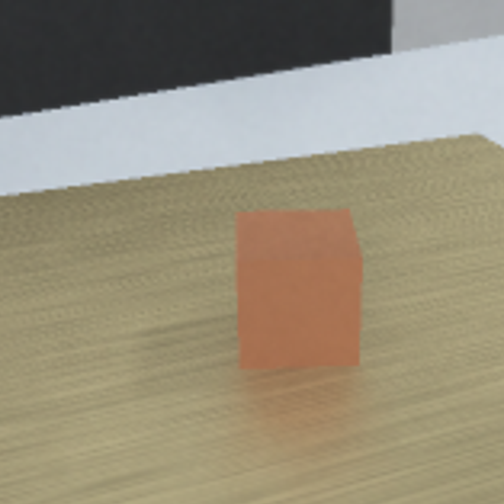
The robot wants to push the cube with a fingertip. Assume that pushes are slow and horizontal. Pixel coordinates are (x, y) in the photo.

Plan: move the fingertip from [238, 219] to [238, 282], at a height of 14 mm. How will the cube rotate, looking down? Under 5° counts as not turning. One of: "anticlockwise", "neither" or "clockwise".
anticlockwise
